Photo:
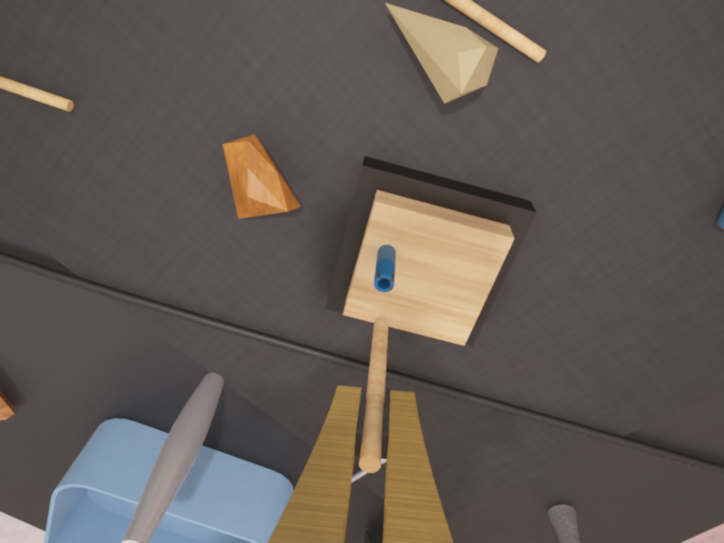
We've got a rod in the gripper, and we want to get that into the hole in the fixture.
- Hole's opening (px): (383, 284)
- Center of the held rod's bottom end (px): (381, 322)
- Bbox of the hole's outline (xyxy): [377, 278, 390, 289]
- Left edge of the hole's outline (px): (377, 283)
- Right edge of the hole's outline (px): (390, 285)
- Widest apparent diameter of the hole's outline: 13 px
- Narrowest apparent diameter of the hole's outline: 11 px
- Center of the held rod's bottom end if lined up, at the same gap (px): (380, 321)
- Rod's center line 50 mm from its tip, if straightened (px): (372, 425)
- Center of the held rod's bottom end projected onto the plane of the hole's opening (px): (384, 285)
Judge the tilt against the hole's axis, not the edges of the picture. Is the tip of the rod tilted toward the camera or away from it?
away
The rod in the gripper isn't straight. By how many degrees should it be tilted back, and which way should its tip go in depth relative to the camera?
9°, tip toward the camera
